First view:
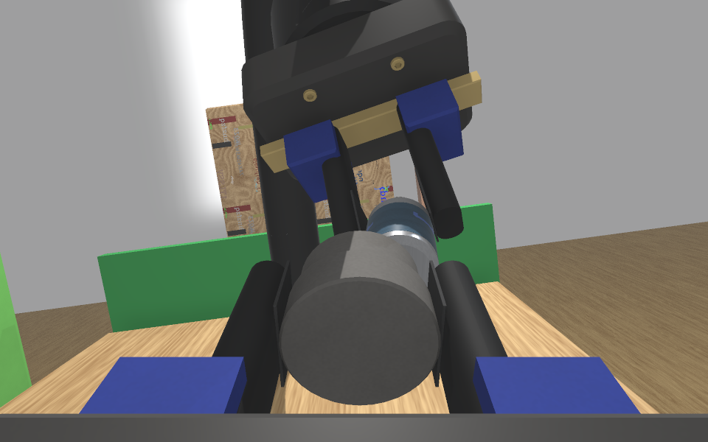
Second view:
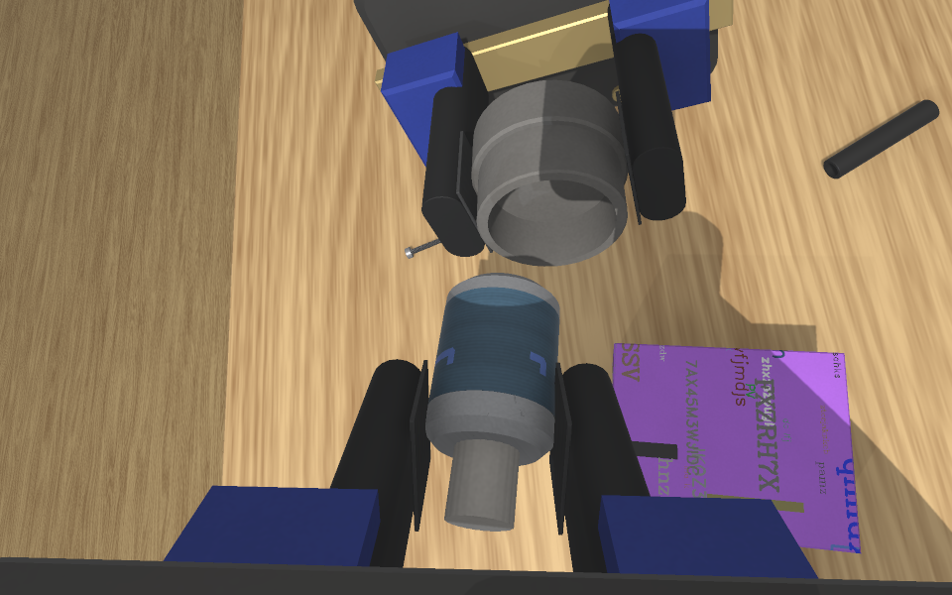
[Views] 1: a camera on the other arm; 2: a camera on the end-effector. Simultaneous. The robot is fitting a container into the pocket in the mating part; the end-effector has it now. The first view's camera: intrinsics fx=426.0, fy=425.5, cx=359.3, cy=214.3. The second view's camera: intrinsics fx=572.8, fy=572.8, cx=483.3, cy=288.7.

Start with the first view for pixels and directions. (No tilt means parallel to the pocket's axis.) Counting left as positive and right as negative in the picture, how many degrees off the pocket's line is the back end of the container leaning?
-5°

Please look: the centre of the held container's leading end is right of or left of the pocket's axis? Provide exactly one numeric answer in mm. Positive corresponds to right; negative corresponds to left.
+11.0

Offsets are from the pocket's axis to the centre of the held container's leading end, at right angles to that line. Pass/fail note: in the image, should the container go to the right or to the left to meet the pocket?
To the left

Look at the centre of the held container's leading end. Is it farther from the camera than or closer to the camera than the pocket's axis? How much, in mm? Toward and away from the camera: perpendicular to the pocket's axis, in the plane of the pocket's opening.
5.9 mm farther

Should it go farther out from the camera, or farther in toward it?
Farther in toward the camera, 5.9 mm.

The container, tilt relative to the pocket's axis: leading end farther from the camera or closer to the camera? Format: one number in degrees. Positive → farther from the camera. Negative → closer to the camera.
+1
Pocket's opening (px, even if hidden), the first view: (359, 283)
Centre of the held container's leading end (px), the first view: (399, 272)
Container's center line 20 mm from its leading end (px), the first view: (399, 239)
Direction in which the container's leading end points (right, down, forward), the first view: [-0.08, 0.43, -0.90]
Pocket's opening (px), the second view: (551, 224)
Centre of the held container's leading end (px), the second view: (503, 299)
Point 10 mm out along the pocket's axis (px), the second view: (553, 265)
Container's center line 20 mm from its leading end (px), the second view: (493, 391)
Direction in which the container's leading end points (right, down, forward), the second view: [0.11, -0.83, 0.54]
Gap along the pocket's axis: 12.7 mm
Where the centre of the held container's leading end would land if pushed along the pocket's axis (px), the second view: (504, 248)
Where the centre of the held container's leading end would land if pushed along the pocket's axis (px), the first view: (404, 298)

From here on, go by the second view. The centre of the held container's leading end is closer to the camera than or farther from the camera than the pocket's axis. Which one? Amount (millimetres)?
7.6 mm farther

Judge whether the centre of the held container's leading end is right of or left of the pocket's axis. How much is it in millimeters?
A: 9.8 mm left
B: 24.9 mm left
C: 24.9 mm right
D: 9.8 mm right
A
